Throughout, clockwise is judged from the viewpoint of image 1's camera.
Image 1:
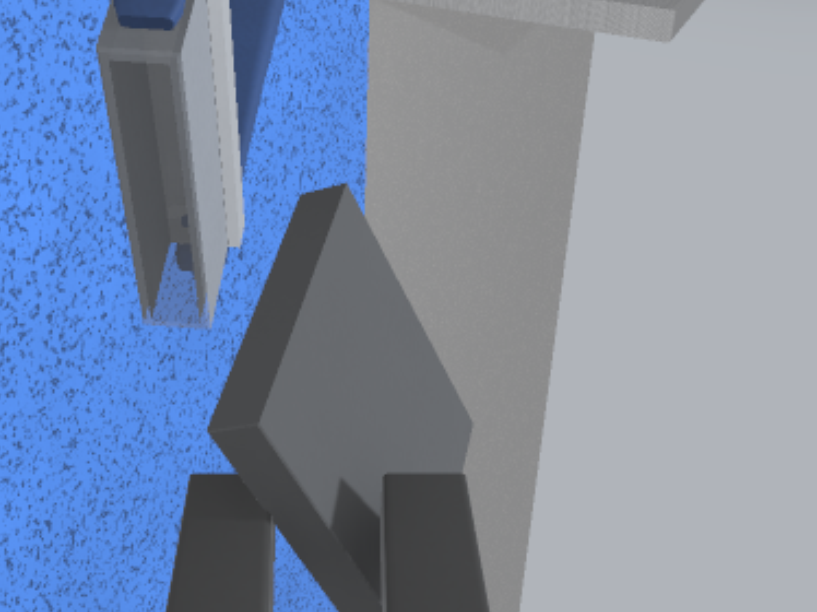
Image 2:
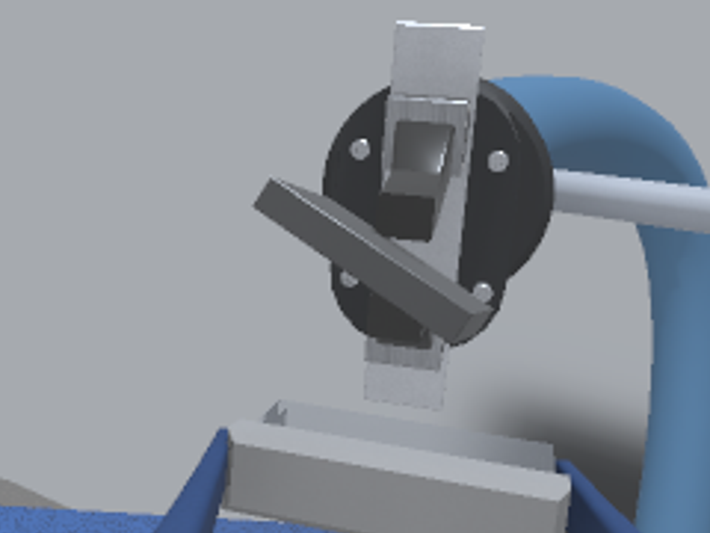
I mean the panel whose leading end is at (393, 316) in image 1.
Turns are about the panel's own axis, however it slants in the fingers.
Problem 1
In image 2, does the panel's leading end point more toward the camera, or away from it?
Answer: Toward
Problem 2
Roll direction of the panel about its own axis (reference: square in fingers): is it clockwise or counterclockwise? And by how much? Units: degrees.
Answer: 26 degrees counterclockwise
